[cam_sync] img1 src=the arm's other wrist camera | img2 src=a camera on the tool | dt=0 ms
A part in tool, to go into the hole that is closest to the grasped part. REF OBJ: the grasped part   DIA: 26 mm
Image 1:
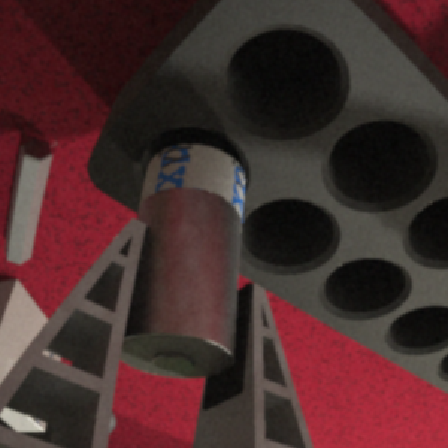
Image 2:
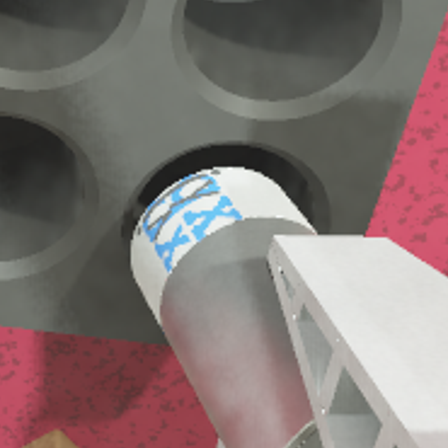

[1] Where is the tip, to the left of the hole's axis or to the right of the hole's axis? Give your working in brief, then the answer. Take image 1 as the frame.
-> Tip at [196, 178], hole at [191, 174]
Gap along the axis ≈ 4.2 mm
Pushed straight in, it lands at [197, 168]
Its miss has a component of 5.3 px to the right
Scale that way ≈ 3.7 px/mm
Offset = 5.3 / 3.7 = 1.4 mm
Answer: right
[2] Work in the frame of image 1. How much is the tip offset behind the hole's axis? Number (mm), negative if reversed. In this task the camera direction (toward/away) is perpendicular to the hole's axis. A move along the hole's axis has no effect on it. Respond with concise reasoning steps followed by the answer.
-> Image 1: tip at [196, 178], hole at [191, 174]
Image 2: tip at [212, 241], hole at [225, 226]
Let g be the gap along the axis, d the offset away from image 1's camera, and s the offset to the right in image 1
s ≈ 1.4 mm
In image 1 it looks 0.6 mm out along the axis: 0.61 g + 0.79 d - 0.01 s = 0.6
In image 2 it looks -2.5 mm across the axis (right is positive): 1.0 d - 0.06 s = -2.5
Solving: g = 4.1 mm, d = -2.4 mm
Answer: -2.4
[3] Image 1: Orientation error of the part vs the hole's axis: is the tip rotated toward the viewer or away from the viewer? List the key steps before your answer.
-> If it were straight, the part would be seen about 38° from end-on
It's seen about 50° from end-on
Its back end leans 50 - 38 = 12° away from the viewer, so its tip points toward the viewer
Answer: toward
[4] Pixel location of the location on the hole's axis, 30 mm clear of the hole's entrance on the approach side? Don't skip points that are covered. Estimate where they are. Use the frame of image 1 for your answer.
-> [177, 253]
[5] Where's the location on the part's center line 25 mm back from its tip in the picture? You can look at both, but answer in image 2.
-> [281, 345]
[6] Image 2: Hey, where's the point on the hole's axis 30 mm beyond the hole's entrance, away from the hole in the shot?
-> [265, 368]
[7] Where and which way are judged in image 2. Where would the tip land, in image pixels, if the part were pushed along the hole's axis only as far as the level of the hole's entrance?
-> [207, 224]
